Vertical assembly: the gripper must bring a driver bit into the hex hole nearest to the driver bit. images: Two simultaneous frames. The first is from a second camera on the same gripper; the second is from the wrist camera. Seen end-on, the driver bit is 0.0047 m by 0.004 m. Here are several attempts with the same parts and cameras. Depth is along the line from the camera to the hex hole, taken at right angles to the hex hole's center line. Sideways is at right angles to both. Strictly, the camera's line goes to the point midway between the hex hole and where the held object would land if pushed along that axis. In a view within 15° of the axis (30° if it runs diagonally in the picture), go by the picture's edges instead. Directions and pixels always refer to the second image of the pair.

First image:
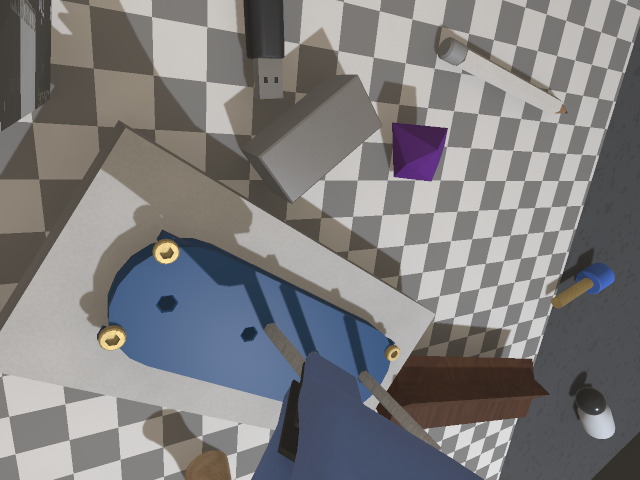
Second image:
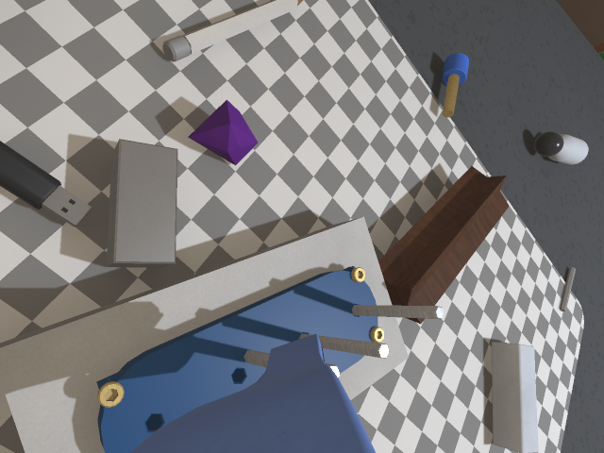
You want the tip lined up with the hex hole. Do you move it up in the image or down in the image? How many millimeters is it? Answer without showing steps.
Down, 6.8 mm

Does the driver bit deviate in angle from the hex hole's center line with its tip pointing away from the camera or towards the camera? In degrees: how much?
Away, 1°

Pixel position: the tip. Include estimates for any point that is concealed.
(249, 356)

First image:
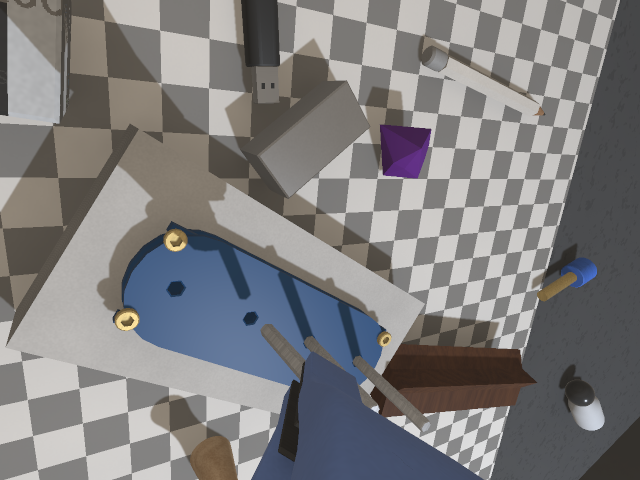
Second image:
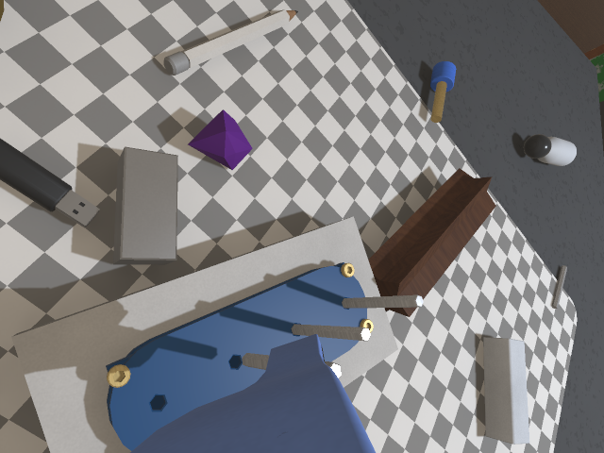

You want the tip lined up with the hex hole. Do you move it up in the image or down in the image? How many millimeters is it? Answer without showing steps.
Down, 1.6 mm

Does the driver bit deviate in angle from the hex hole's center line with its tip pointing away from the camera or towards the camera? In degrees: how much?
Towards, 1°

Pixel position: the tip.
(247, 359)
